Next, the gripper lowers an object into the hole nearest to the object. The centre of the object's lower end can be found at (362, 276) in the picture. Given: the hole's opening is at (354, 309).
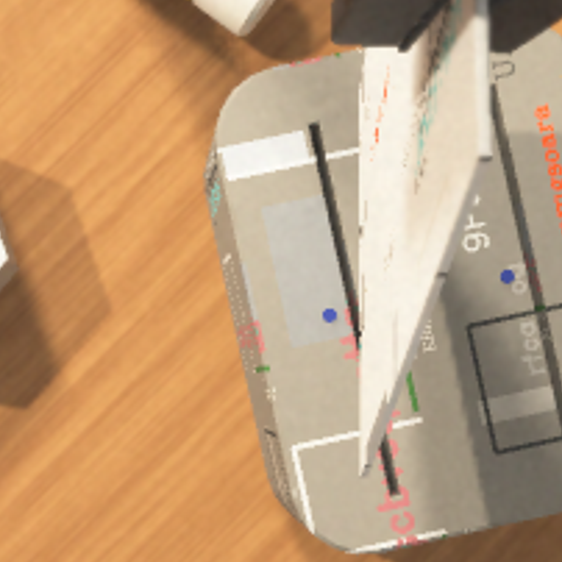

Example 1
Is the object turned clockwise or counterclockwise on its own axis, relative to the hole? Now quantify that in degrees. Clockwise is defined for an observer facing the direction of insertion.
Clockwise, 15°
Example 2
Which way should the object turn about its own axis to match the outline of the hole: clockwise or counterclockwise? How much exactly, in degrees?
Counterclockwise, 15°
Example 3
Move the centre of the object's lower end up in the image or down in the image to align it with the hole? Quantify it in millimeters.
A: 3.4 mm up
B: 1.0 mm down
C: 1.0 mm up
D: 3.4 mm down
D
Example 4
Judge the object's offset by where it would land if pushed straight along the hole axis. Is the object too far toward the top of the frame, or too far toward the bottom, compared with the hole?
Too far toward the top
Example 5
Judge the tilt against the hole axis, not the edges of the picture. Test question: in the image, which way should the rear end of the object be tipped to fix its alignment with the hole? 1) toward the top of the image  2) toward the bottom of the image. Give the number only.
2
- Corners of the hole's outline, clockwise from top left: (309, 130), (320, 128), (399, 489), (389, 491)
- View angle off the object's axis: 23°
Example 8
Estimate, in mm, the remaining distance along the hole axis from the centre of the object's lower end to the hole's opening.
Can't tell exactly from nearly end-on: roughly 5 to 26 mm. A look from the side would settle it.
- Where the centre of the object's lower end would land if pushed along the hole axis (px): (343, 285)
